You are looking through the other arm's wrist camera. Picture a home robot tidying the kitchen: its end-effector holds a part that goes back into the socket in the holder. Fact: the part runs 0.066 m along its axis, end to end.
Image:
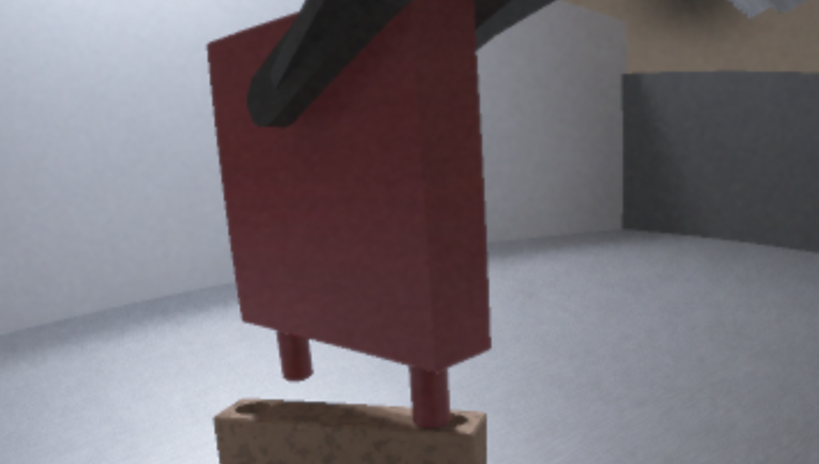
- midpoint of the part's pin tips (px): (358, 397)
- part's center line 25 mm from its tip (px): (343, 259)
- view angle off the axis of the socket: 71.1°

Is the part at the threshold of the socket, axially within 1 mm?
yes
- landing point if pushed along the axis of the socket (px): (358, 402)

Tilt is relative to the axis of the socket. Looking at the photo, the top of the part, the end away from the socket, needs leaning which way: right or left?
right

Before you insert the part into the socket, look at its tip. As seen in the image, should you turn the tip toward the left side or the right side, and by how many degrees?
The left side, 2.5 degrees

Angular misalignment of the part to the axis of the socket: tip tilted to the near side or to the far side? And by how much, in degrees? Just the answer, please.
4.4° to the far side

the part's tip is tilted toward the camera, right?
no

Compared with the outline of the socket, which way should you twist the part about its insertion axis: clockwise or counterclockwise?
Twist it counterclockwise.

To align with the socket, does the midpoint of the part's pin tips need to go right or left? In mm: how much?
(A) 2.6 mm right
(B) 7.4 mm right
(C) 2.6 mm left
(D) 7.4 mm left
C

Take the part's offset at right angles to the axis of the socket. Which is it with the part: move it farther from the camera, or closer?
Move it closer to the camera, 5.4 mm.

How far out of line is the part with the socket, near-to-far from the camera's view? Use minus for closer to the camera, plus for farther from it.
+5.4 mm
